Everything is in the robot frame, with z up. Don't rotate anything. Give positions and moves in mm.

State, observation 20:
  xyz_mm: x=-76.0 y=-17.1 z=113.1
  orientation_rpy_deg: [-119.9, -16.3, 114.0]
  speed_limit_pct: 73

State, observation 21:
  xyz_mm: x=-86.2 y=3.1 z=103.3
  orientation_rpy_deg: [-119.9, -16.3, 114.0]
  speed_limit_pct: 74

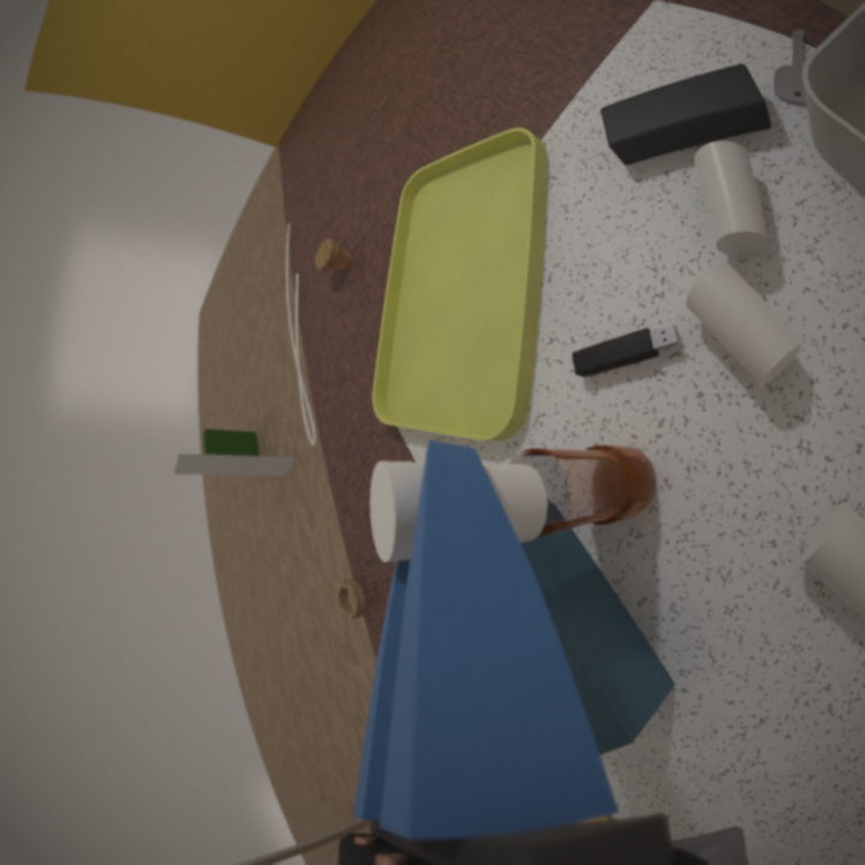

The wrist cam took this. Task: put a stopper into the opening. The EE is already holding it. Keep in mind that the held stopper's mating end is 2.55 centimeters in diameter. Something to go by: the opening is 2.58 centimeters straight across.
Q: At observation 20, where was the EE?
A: x=-76.0 y=-17.1 z=113.1
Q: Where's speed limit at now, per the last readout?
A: 74%
